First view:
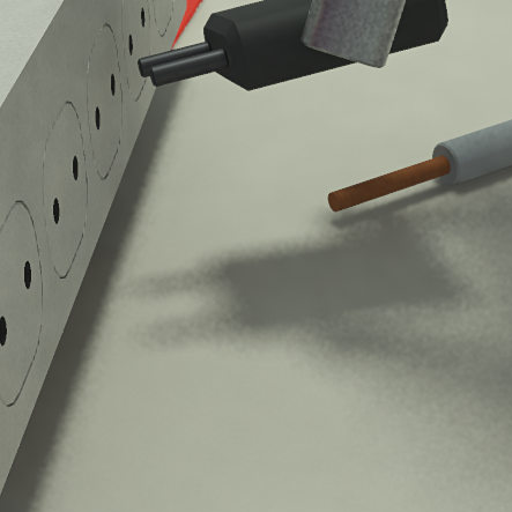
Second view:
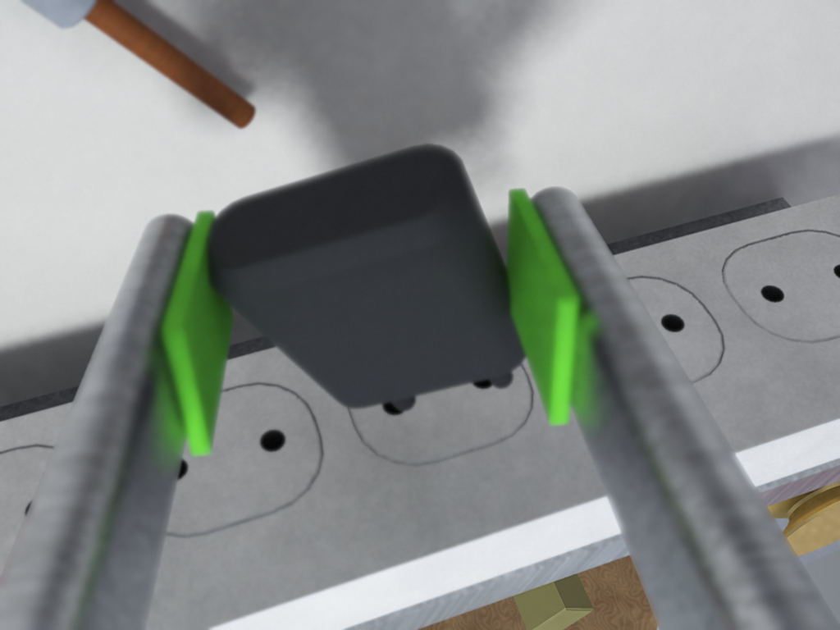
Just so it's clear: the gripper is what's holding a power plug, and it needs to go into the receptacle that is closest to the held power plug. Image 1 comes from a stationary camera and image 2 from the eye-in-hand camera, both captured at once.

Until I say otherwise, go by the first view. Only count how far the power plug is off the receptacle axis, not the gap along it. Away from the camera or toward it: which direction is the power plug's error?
Toward the camera.
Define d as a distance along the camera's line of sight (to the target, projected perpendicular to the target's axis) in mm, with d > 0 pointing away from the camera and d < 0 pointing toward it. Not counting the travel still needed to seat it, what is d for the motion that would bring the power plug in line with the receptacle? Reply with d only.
2.7
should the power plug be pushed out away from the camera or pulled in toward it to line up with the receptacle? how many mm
pushed out away from the camera, 2.7 mm
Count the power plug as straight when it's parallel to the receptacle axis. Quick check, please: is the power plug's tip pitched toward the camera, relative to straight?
Yes
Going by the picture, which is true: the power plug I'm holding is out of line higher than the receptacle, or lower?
higher
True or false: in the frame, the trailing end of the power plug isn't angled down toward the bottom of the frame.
True
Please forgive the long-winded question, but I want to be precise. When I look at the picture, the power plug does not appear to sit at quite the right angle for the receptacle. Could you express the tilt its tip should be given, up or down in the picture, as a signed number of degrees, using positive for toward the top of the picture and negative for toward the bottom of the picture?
+13°
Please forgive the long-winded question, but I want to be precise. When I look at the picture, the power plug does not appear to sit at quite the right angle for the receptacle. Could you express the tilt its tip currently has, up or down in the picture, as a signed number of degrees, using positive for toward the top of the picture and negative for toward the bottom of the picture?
-13°
